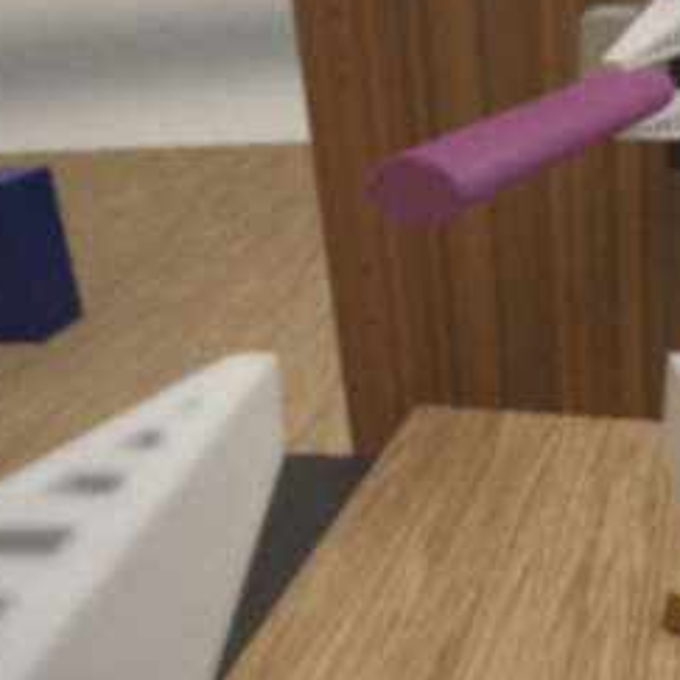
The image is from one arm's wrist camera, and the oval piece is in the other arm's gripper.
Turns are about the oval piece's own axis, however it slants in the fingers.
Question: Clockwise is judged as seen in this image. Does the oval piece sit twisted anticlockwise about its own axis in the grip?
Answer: yes
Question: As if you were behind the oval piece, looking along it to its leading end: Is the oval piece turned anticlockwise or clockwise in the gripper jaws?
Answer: clockwise
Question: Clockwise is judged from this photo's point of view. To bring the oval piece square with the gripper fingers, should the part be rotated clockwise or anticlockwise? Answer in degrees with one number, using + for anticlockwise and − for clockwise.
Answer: -10
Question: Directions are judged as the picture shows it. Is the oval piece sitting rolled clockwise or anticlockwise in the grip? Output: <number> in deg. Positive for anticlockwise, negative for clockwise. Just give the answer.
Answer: 10
